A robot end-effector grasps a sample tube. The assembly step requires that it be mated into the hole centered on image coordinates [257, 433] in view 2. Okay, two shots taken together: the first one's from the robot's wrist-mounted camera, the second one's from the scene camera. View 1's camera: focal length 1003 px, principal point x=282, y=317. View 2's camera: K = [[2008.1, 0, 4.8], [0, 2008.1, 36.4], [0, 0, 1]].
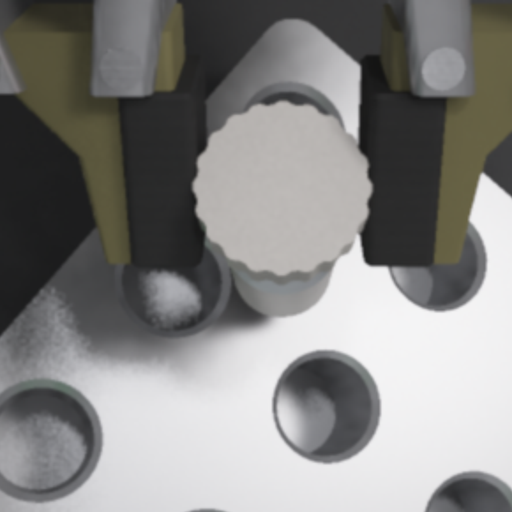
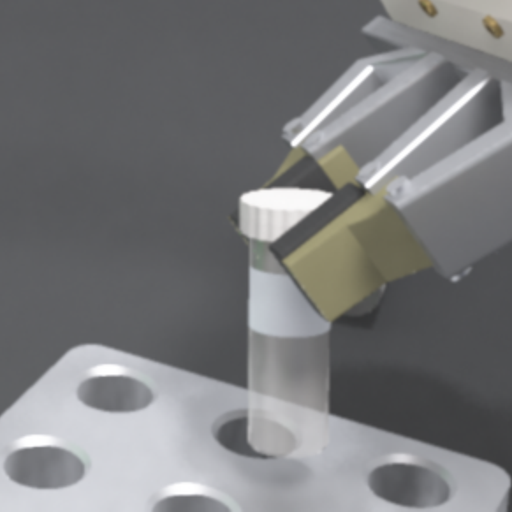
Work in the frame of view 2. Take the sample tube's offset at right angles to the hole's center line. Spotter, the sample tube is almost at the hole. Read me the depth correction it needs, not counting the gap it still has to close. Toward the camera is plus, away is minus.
-15.5 mm

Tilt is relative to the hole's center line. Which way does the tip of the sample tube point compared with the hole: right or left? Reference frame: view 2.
Right

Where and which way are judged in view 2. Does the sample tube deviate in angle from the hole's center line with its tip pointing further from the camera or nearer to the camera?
nearer

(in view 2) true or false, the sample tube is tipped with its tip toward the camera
true

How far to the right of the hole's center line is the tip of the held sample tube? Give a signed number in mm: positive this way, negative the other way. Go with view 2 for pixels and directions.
6.6

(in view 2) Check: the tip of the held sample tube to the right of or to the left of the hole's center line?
right
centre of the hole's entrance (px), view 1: x=173, y=279
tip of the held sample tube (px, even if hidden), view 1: x=282, y=269
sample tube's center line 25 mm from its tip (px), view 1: x=282, y=237
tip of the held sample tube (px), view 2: x=287, y=446
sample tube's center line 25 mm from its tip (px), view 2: x=289, y=327
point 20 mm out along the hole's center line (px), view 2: x=264, y=351
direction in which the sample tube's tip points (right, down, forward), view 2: [0.01, 0.99, 0.13]
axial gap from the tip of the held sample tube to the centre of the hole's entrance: 7.6 mm
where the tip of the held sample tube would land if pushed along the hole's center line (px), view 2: x=284, y=477
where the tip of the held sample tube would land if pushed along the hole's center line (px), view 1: x=271, y=277

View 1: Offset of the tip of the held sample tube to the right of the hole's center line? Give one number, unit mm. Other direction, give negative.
16.8

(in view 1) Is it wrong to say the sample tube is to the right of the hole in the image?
No
